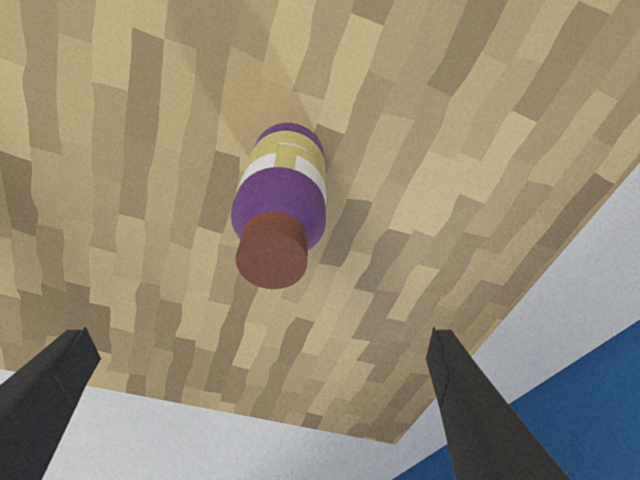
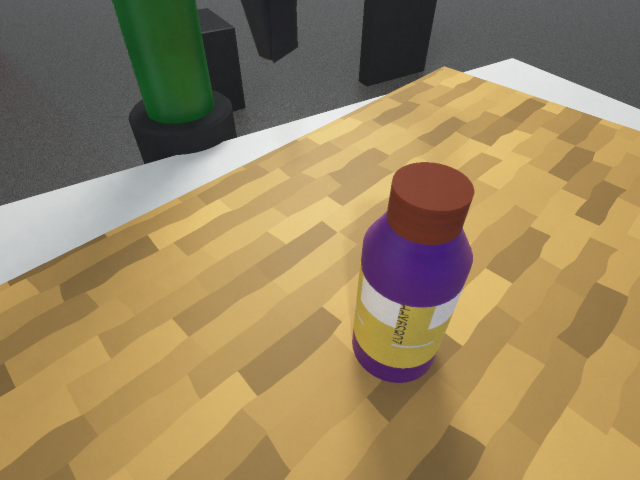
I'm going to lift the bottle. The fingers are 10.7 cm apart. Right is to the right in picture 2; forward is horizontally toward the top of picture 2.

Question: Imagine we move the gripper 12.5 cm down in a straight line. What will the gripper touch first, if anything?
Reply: Nothing
